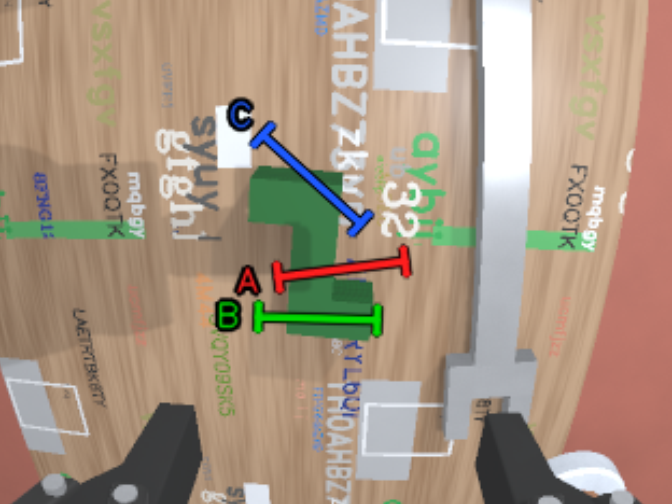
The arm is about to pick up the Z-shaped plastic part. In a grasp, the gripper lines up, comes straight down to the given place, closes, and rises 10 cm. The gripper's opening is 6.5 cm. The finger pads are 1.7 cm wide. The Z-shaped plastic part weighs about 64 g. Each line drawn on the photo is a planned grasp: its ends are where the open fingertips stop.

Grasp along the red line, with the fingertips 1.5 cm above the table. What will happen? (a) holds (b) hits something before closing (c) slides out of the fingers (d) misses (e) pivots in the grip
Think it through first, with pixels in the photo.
Open fingertips: (278, 277) and (404, 261)
Way in: clear.
The fingers overlap it by 1.3 cm from their tips.
Width at the pads: 2.1 cm
Once gripped, the pads press on it head-on.
Weight: about 64 g
Center of mass: (314, 253), 1.0 cm horizontally from the middle of where it's gripped
The pads can hold that.
Answer: a
